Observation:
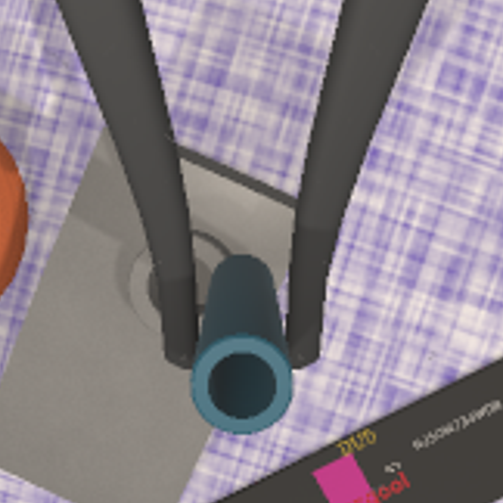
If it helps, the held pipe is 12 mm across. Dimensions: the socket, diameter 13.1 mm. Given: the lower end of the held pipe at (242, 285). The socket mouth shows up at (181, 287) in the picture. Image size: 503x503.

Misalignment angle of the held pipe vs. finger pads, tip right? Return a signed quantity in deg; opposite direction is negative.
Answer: 0
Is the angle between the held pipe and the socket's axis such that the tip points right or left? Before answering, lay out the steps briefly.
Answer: Tip at (242, 285)
50 mm back along its center line: (242, 337)
If it were straight, that would be at (204, 337)
The difference has a component of 37.3 px right
At about 7.05 px/mm, that's 37.3 / 7.05 = 5.3 mm
Its back end leans asin(5.3 / 50) = 6° that way, so its tip points left
Final answer: left
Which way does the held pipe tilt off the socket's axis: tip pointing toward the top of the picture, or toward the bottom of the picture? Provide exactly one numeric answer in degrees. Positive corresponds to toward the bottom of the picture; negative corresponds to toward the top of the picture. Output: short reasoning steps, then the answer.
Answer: Tip at (242, 285)
50 mm back along its center line: (242, 337)
If it were straight, that would be at (204, 337)
The difference has a component of 0.6 px toward the top of the picture
At about 6.93 px/mm, that's 0.6 / 6.93 = 0.1 mm
Its back end leans asin(0.1 / 50) = 0° that way
Final answer: 0
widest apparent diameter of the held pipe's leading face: 64 px
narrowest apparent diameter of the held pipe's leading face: 63 px
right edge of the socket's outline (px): (215, 287)
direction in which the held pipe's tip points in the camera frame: [0.00, -0.36, 0.93]
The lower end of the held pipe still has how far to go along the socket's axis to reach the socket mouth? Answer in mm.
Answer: Can't tell exactly when looking along the axis: about 0 to 5 mm. A side view would settle it.
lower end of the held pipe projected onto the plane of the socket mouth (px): (242, 285)
